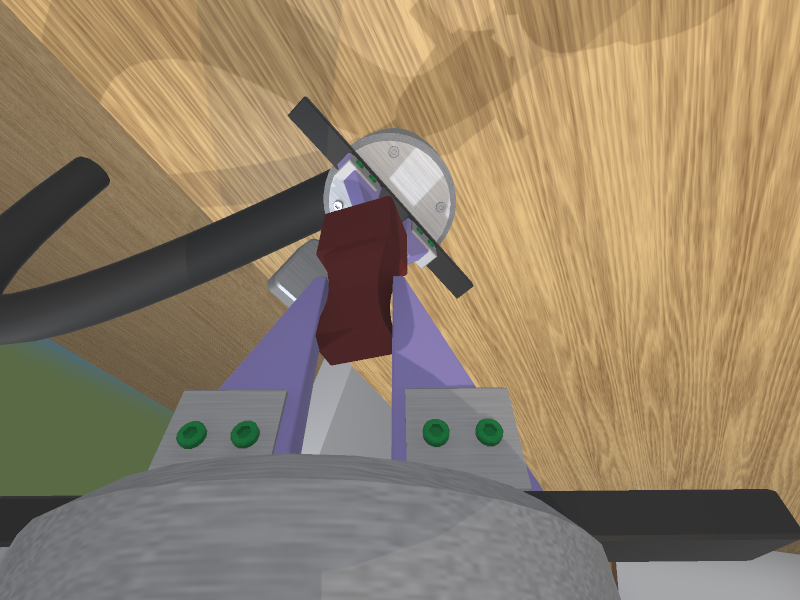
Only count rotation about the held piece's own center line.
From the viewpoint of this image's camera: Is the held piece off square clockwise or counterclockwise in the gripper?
counterclockwise
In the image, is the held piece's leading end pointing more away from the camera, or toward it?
away
